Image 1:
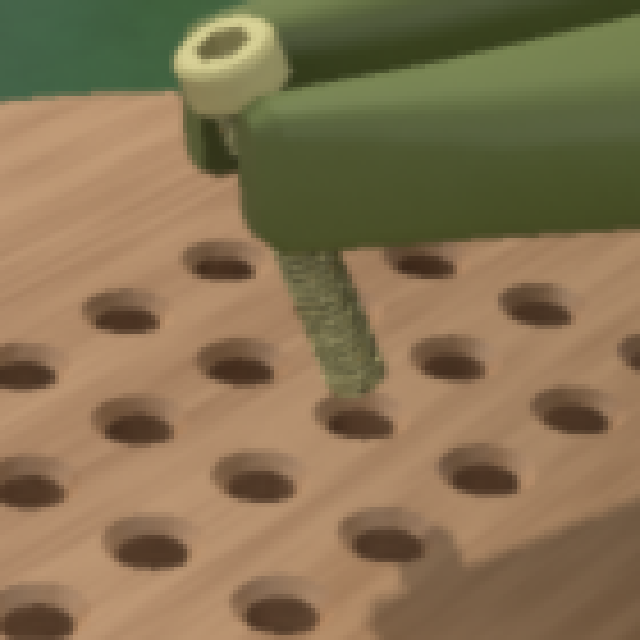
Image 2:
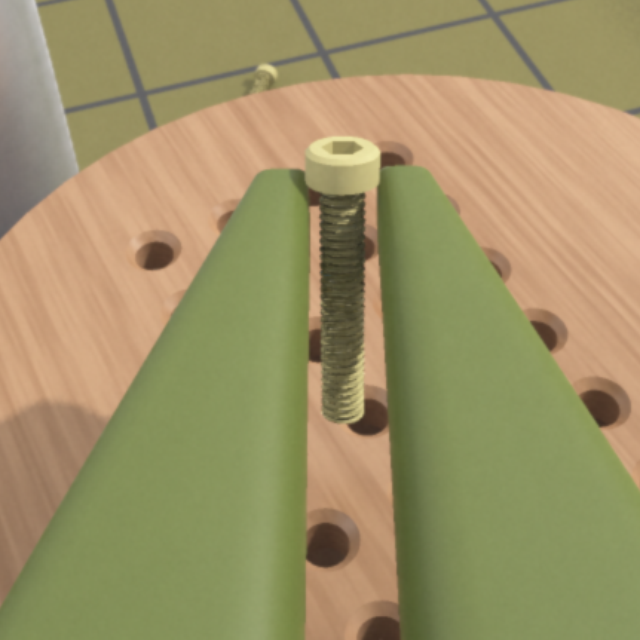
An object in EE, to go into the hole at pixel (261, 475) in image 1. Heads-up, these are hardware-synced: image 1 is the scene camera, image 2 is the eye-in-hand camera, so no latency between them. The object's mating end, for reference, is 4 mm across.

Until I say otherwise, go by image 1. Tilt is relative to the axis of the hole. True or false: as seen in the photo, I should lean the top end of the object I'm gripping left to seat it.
False
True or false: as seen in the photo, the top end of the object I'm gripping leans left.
True
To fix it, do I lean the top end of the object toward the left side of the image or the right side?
Right side
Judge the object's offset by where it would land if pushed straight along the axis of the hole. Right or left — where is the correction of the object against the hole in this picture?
Left
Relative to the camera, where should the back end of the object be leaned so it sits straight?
Away from the camera
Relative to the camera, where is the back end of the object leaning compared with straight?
Toward the camera
